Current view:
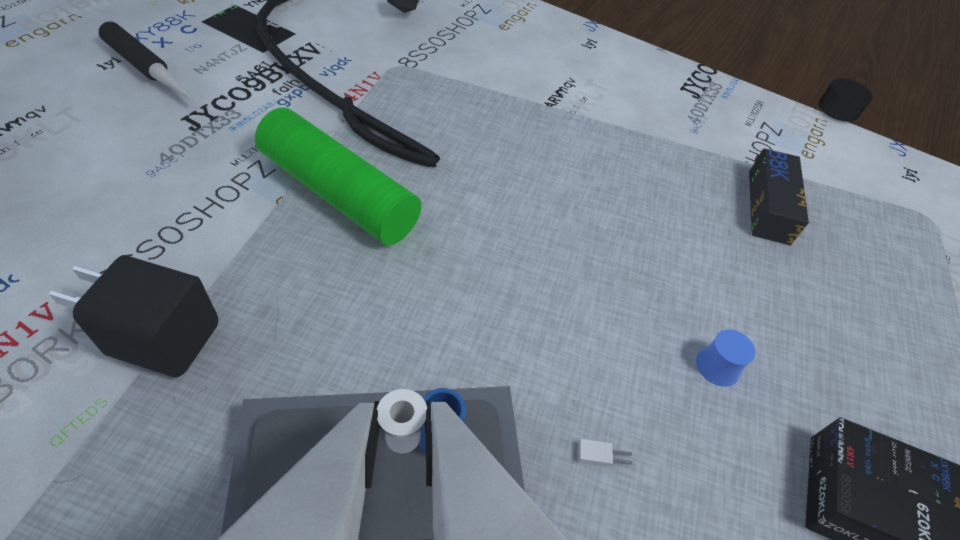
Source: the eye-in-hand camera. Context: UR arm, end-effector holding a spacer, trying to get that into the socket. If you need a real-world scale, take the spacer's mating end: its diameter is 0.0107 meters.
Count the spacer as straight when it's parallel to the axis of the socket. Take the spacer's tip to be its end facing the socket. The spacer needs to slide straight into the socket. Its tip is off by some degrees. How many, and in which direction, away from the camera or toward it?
2.3 degrees, toward the camera.
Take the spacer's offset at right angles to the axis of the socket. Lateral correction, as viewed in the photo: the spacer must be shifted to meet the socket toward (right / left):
Right
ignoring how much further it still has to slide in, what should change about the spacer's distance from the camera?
make it farther
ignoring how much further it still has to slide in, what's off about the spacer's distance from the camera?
it's too close
